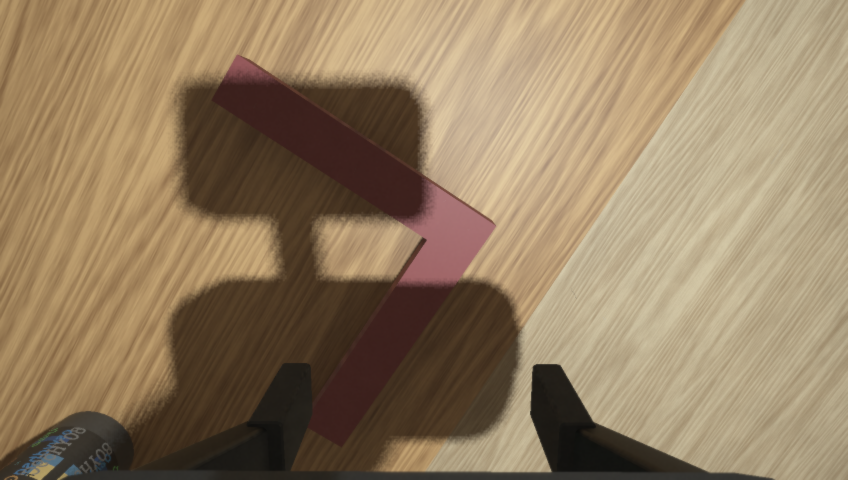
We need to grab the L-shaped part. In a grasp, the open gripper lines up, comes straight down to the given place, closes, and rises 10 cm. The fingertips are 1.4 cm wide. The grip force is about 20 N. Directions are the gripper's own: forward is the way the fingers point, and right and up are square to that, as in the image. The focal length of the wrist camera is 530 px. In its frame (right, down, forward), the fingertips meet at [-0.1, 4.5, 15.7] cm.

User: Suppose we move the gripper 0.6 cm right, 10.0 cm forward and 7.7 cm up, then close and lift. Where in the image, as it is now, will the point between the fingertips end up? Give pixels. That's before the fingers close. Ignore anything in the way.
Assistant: [436, 127]

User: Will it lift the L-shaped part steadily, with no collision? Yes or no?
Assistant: No

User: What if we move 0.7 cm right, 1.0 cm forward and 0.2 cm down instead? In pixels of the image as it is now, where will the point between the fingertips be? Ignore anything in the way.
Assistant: [444, 381]

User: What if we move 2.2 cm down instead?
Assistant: [421, 455]

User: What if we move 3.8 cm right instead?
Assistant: [548, 390]
